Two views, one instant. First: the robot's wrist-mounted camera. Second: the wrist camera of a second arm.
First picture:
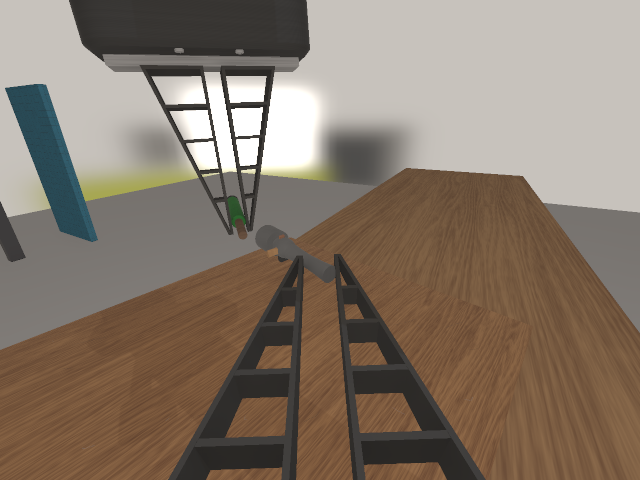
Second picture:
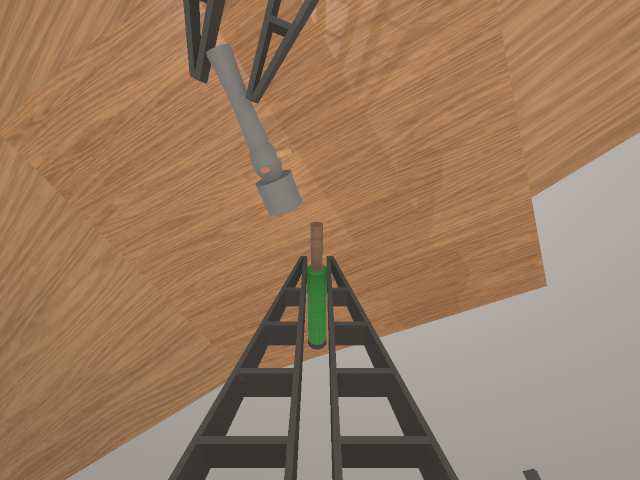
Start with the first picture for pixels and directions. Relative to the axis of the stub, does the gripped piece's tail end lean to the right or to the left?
Right
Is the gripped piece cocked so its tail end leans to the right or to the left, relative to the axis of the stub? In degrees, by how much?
Right, 19°
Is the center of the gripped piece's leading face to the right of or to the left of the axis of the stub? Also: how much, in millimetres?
Right, 14.5 mm
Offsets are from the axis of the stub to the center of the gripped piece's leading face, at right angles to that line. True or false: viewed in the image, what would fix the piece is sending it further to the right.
False
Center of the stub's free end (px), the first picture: (243,235)
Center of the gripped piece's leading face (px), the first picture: (266,236)
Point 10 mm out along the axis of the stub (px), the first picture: (244,241)
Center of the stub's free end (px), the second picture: (316,224)
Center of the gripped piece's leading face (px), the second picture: (285,206)
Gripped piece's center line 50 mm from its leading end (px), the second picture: (238,96)
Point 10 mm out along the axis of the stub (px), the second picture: (316,204)
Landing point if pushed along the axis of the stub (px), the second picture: (286,224)
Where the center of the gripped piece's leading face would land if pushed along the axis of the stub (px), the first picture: (263,231)
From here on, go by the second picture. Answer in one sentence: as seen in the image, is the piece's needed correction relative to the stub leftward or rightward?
Its needed correction is rightward.
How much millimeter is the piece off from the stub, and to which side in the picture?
14.8 mm to the left
